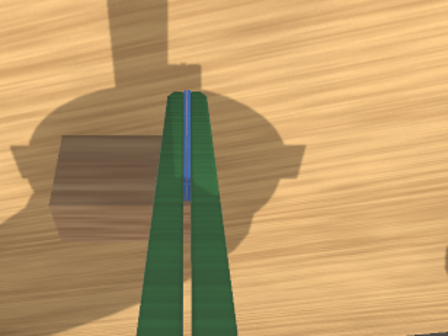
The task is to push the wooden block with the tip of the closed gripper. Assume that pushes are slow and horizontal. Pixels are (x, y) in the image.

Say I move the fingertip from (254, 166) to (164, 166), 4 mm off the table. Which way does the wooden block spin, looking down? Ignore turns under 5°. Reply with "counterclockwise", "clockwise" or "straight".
straight
